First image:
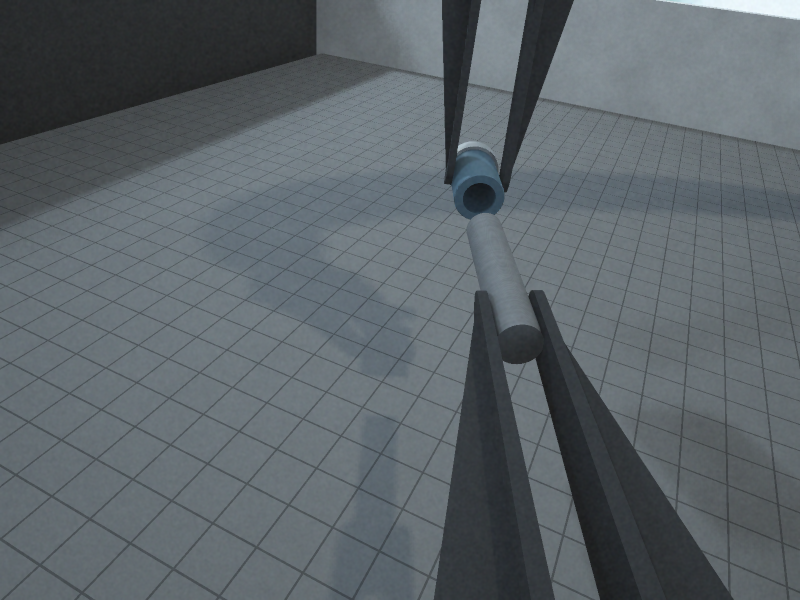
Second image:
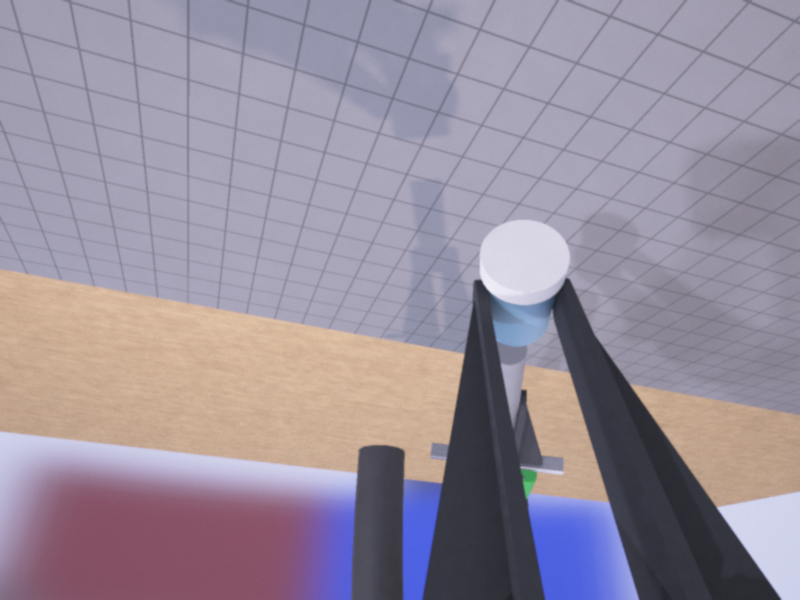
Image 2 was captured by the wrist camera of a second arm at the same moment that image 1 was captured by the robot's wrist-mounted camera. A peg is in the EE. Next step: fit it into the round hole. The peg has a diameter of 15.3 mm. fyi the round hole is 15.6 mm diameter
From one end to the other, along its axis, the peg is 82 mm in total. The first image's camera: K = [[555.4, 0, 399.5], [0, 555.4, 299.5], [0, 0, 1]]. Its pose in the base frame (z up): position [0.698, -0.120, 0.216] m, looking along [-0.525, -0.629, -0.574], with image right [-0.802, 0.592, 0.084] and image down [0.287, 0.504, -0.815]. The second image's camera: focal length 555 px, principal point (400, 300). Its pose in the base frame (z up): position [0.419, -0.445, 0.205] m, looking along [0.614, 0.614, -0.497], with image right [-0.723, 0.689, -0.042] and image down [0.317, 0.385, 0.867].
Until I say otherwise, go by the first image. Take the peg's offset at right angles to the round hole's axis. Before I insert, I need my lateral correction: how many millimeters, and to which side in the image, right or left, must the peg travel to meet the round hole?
1.2 mm, right
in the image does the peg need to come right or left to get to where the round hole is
right
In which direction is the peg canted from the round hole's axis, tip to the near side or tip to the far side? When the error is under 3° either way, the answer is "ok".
ok
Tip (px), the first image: (484, 229)
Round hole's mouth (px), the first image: (479, 198)
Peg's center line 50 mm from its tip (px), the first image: (502, 289)
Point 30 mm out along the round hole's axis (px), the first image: (486, 228)
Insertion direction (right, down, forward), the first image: [0.01, -0.57, 0.82]
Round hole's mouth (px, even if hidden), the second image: (515, 317)
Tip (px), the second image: (508, 348)
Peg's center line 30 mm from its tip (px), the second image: (505, 378)
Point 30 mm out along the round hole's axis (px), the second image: (510, 351)
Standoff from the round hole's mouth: 0.0291 m
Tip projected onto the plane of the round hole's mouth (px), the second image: (513, 314)
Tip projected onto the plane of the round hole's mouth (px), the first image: (477, 200)
